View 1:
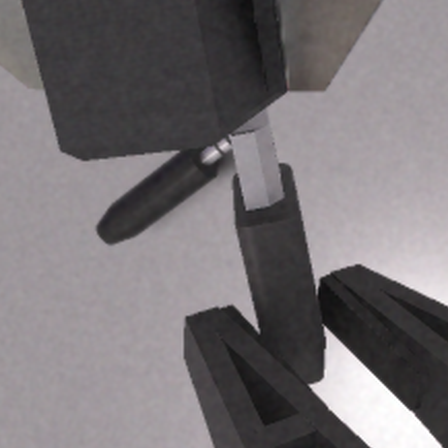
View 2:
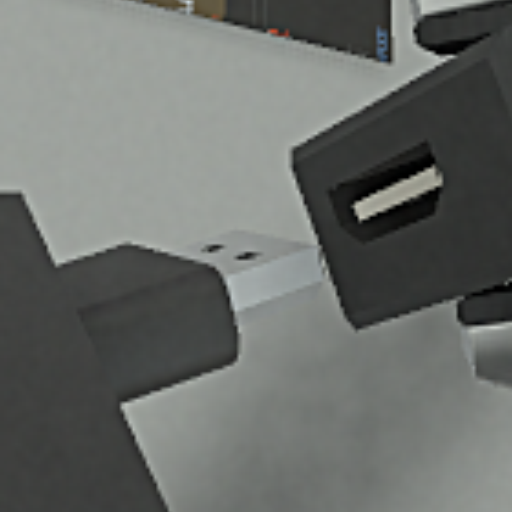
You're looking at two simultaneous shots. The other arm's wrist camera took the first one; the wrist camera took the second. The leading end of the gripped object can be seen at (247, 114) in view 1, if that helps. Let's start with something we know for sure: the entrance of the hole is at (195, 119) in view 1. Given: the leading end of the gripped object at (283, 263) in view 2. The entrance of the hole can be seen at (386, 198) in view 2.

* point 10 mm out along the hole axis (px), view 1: (214, 214)
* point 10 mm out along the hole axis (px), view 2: (273, 237)
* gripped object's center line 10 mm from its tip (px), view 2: (170, 302)
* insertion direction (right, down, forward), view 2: [0.92, -0.23, 0.33]
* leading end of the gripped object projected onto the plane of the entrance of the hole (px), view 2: (305, 255)
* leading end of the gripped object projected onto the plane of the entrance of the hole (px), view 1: (244, 94)
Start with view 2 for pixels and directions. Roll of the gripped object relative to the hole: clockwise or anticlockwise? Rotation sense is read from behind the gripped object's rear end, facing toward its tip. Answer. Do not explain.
clockwise
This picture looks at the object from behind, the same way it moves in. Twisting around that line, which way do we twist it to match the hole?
Counterclockwise.
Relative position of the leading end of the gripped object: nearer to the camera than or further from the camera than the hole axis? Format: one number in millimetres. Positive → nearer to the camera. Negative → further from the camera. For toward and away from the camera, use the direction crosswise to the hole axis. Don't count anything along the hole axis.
-13.3
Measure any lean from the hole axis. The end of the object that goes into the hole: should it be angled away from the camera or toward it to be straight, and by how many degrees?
Away from the camera, 6°
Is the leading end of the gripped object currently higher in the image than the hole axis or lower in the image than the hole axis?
lower
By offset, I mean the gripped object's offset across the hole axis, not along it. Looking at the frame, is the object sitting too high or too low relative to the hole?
Too low
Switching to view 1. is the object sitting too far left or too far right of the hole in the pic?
too far right
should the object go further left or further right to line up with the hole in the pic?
further left
